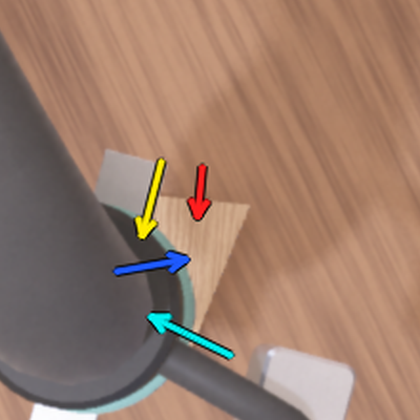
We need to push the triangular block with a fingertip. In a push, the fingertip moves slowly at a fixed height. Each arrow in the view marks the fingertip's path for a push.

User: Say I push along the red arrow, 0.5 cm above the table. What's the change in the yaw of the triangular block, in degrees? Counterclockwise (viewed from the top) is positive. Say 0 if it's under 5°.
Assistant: 0

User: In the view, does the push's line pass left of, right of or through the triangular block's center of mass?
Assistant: Through it

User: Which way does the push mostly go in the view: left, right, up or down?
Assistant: down

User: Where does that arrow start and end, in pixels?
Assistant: From (202, 167) to (197, 216)
